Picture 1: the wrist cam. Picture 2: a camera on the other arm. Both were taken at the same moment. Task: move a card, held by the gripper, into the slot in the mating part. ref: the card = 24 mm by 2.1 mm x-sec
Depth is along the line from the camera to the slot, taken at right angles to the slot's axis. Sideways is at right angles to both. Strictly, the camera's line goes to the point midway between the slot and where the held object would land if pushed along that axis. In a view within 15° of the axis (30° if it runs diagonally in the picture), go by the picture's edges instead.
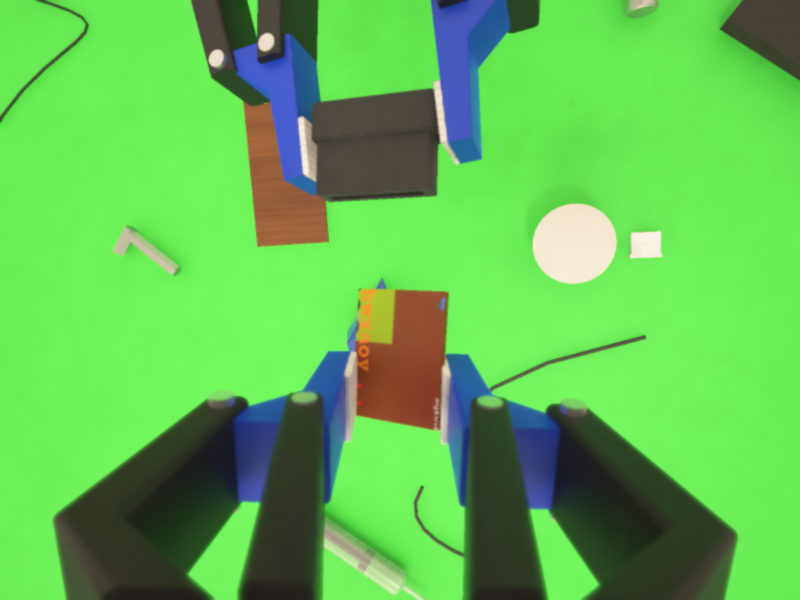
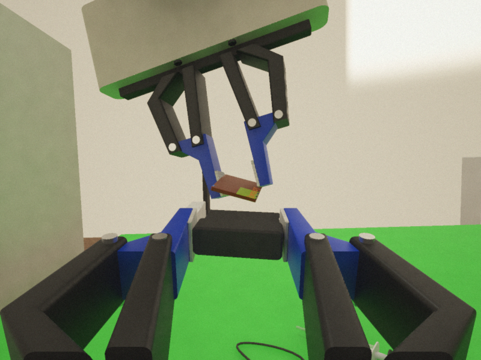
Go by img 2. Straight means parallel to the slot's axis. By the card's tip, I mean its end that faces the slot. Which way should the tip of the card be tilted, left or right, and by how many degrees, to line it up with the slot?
Right, 3 degrees

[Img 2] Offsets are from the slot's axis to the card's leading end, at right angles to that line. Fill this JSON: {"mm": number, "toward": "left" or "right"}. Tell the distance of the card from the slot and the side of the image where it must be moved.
{"mm": 9, "toward": "right"}
